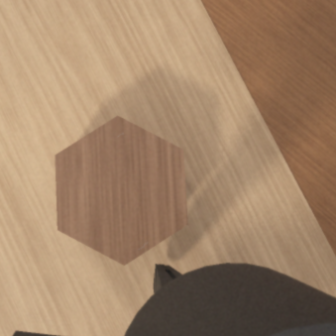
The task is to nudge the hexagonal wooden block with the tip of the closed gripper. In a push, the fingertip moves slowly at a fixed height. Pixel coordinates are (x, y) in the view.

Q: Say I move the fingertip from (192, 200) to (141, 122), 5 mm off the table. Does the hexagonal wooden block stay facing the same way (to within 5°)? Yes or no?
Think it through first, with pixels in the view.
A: In the view, it goes mostly up.
The center of mass is at (119, 189).
The push's line passes right of the center of mass.
Pushing up, right of the center of mass, turns it counterclockwise.
Answer: No
